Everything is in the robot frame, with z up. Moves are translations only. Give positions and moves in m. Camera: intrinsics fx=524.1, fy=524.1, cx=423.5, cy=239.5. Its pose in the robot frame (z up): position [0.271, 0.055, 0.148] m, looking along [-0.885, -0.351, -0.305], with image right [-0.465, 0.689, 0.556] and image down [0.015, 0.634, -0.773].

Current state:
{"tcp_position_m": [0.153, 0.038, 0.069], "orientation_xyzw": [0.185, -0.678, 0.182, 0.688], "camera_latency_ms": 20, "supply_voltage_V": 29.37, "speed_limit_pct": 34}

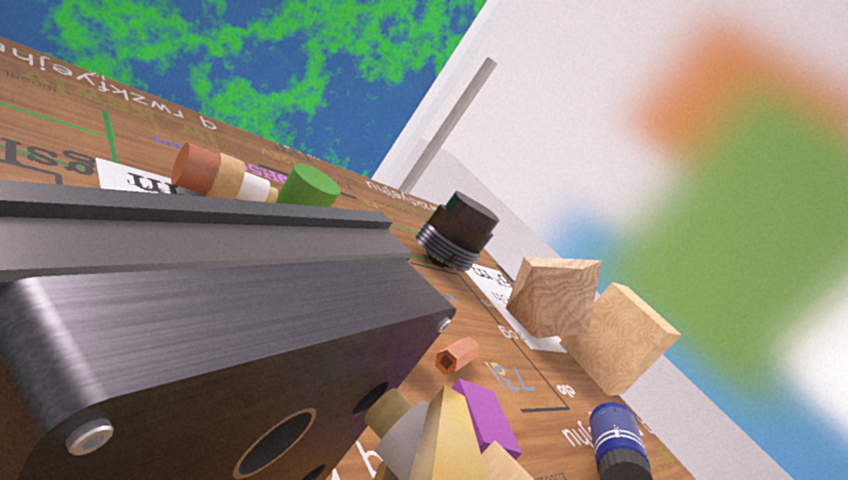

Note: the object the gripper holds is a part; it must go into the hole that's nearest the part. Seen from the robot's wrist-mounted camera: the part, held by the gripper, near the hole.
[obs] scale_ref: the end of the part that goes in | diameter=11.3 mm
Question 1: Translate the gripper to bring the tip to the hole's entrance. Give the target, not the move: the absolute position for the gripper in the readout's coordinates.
[0.155, 0.036, 0.069]
